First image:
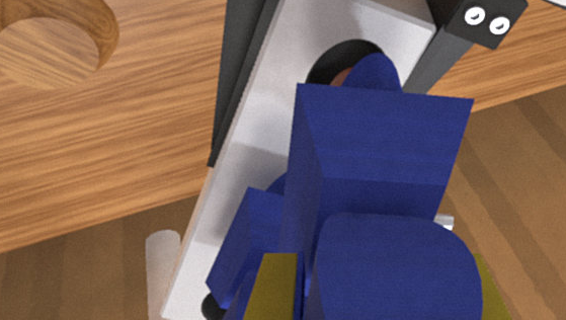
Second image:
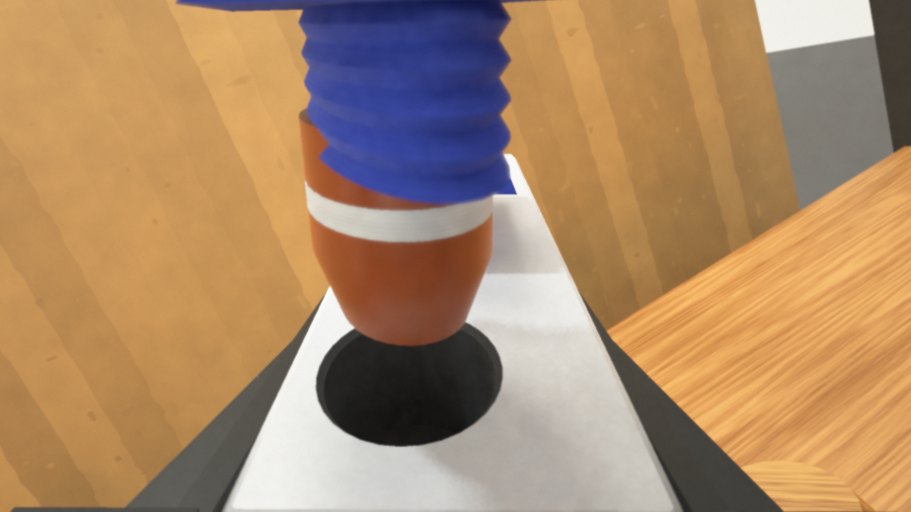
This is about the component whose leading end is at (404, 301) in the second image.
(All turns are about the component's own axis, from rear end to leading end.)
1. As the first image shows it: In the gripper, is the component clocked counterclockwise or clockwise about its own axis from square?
Clockwise
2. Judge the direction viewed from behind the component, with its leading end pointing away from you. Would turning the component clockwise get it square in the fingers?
No
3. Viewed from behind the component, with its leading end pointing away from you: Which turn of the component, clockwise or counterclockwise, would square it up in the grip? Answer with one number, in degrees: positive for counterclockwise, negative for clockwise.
8
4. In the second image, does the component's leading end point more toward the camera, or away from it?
Away
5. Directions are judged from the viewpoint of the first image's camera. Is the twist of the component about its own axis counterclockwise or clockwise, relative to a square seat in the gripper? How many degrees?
Clockwise, 8°
